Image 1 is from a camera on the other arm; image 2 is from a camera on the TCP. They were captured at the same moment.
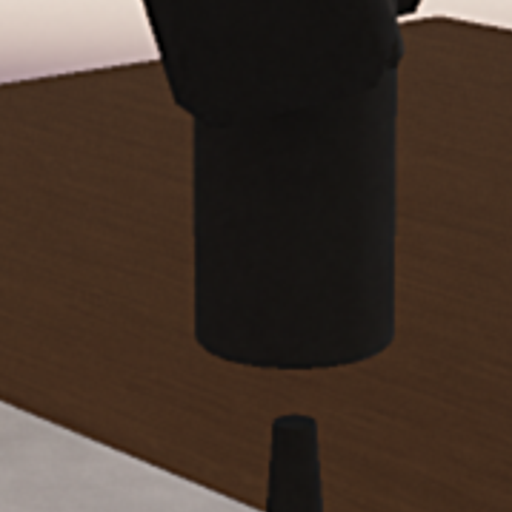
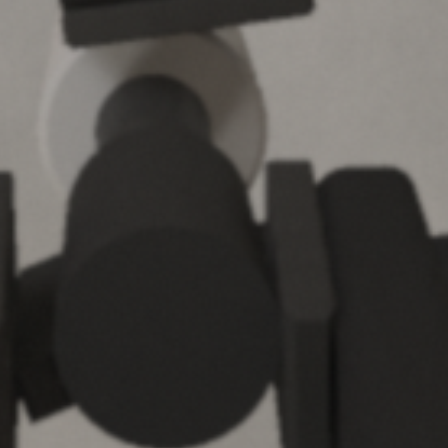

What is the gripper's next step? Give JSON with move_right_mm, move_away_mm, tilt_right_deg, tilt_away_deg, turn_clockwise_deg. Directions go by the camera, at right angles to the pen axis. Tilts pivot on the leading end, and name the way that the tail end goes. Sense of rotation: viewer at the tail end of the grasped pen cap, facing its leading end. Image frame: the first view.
{"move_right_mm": 0.0, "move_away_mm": 0.0, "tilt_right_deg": 0, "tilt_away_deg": 0, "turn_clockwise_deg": 0}
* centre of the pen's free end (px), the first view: (294, 421)
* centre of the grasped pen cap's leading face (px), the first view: (294, 340)
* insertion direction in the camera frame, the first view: [0.00, 0.96, 0.29]
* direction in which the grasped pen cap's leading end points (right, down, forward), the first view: [0.00, 0.96, 0.29]
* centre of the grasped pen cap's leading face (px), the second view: (159, 218)
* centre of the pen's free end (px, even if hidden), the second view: (158, 203)
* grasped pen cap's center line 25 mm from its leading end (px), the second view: (166, 321)
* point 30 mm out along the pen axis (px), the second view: (166, 324)
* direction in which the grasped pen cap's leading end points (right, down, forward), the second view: [-0.02, -0.03, 1.00]
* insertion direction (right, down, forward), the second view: [-0.02, -0.03, 1.00]
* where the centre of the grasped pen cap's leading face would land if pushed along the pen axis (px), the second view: (158, 203)
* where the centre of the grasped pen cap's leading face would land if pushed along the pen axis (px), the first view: (294, 421)

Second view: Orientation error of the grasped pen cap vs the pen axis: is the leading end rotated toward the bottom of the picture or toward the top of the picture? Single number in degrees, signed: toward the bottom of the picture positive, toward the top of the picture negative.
0.0
